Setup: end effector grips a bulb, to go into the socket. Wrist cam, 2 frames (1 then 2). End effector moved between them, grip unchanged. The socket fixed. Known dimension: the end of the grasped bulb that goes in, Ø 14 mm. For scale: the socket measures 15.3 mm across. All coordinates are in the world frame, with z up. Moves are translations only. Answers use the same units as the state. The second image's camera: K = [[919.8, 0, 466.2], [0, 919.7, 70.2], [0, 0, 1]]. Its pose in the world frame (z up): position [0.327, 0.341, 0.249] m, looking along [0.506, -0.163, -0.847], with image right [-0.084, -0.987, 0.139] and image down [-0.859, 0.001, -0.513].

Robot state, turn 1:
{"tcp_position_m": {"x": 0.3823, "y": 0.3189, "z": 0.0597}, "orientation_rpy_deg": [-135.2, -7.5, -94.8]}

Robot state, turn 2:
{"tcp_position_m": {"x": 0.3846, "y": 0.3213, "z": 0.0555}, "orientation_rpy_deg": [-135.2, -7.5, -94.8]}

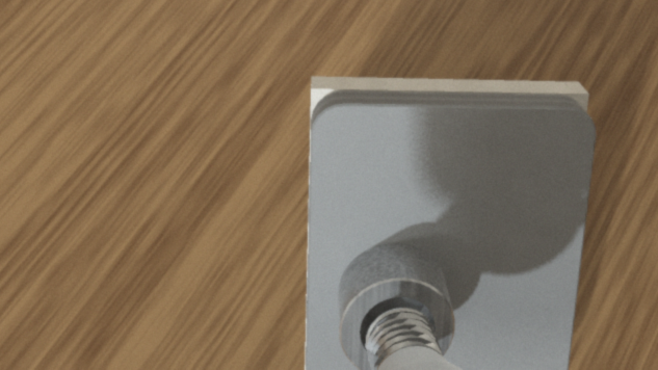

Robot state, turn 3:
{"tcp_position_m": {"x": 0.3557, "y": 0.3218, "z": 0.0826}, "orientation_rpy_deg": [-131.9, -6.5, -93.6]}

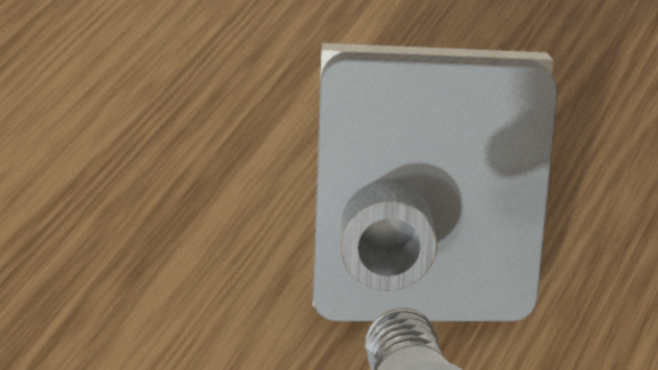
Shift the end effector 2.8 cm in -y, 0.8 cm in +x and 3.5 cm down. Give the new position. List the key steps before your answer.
Now at {"x": 0.3557, "y": 0.3218, "z": 0.0826}
Move by {"x": 0.0080, "y": -0.0280, "z": -0.0350}
x: 0.3557 + 0.0080 = 0.3637
y: 0.3218 - 0.0280 = 0.2938
z: 0.0826 - 0.0350 = 0.0476
Answer: {"x": 0.3637, "y": 0.2938, "z": 0.0476}
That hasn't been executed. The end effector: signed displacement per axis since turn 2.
{"x": -0.0289, "y": 0.0005, "z": 0.0271}
